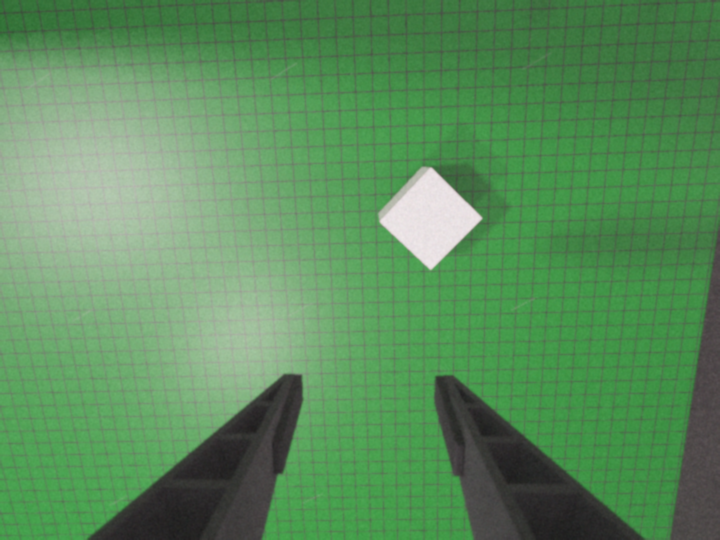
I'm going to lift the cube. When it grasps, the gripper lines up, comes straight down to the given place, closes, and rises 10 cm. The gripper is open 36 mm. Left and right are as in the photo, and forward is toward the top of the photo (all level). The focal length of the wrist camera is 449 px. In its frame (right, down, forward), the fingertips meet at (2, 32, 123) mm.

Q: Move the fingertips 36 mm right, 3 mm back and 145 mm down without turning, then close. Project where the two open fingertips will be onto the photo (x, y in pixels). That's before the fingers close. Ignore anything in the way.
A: (399, 271) and (460, 272)

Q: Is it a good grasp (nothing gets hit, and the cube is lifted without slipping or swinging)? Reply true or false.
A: false

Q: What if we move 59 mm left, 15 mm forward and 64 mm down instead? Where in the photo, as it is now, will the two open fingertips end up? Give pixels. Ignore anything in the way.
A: (181, 276) and (268, 276)

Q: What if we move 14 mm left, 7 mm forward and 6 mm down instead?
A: (256, 354) and (382, 355)

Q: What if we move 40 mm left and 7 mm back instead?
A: (160, 407) and (288, 408)

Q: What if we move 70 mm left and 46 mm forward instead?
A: (24, 221) and (164, 222)
